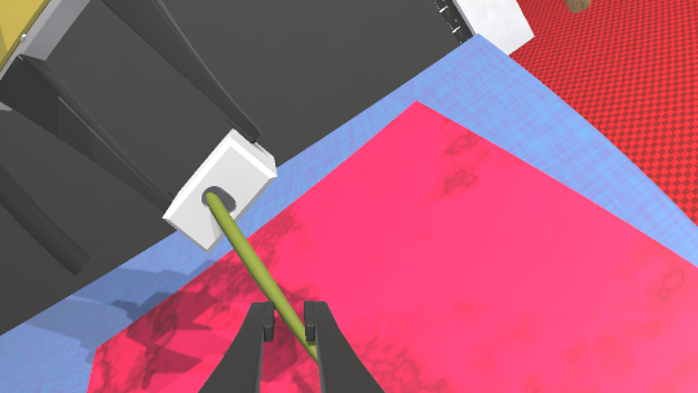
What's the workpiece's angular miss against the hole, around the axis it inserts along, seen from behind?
32 degrees clockwise
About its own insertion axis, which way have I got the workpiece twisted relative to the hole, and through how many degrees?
Clockwise, through 32 degrees.
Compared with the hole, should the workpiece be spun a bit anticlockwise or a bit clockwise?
anticlockwise
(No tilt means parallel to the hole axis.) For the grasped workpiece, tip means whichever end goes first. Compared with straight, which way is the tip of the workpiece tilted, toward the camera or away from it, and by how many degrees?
Toward the camera, 13°
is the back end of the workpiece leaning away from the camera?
yes
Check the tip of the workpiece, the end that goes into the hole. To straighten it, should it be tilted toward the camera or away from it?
Away from it
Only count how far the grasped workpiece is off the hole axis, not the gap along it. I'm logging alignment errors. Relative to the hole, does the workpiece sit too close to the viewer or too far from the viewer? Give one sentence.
It sits too close to the viewer.
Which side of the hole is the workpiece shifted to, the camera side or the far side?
The camera side, 1.4 mm.
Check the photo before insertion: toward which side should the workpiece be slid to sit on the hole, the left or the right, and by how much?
The right, 3.5 mm
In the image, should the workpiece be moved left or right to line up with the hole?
Right
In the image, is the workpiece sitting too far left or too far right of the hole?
Left
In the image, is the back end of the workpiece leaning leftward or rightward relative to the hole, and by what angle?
Rightward, 32°
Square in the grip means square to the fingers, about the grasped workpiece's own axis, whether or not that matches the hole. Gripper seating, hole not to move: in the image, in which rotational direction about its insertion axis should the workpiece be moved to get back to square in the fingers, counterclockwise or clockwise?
Clockwise
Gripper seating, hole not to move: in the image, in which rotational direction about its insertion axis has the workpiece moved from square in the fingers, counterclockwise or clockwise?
Counterclockwise
